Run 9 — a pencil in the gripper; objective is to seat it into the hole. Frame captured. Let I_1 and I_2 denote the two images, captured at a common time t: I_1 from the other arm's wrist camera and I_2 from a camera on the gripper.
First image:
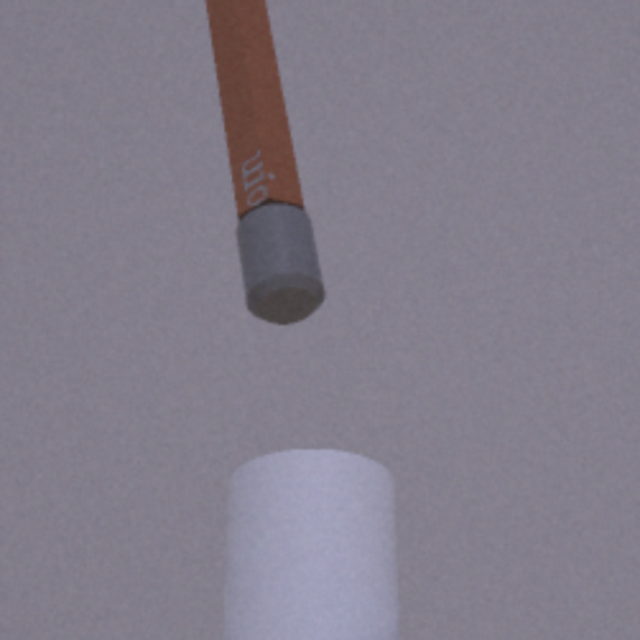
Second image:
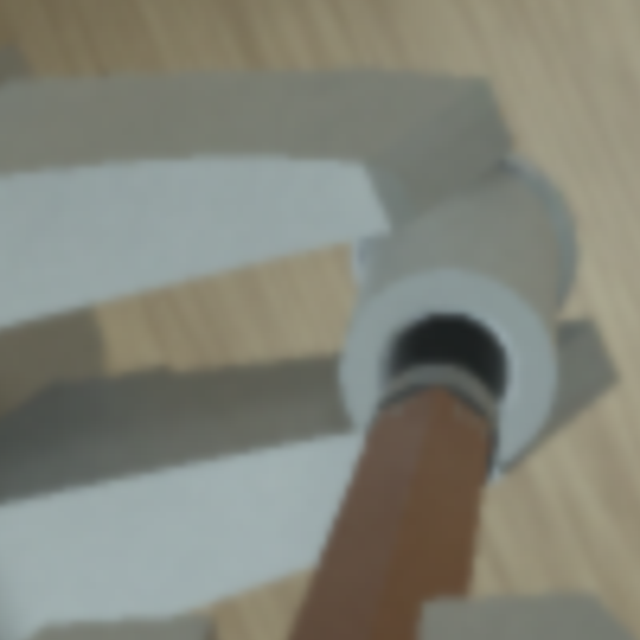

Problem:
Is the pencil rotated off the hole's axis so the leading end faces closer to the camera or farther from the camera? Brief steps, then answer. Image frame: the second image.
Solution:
If it were straight, the pencil would be seen about 18° from end-on
It's seen about 8° from end-on
Its back end leans 18 - 8 = 10° closer to the camera, so its leading end points farther from the camera
So: farther

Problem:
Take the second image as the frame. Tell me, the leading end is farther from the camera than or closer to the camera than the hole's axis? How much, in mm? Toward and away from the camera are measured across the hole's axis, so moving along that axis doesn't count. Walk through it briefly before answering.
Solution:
The second image: leading end at [436, 424], hole at [448, 374]
The first image: leading end at [287, 306], hole at [311, 486]
Let g be the gap along the axis, d the offset away from the second image's camera, and s the offset to the right in the second image
s ≈ -0.3 mm
In the second image it looks 3.2 mm out along the axis: 0.29 g + 0.96 d = 3.2
In the first image it looks 17.9 mm out along the axis: 0.9 g + 0.26 d - 0.35 s = 17.9
Solving: g = 20.6 mm, d = -2.9 mm
So: closer, 2.9 mm
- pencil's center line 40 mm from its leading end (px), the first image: [242, 38]
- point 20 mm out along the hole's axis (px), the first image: [311, 303]
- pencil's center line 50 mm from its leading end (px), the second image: [399, 572]
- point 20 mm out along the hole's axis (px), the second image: [435, 465]
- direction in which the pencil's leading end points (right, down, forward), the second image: [-0.01, -0.01, 1.00]
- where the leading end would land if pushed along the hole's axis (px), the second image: [449, 334]
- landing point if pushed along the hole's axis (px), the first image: [285, 493]
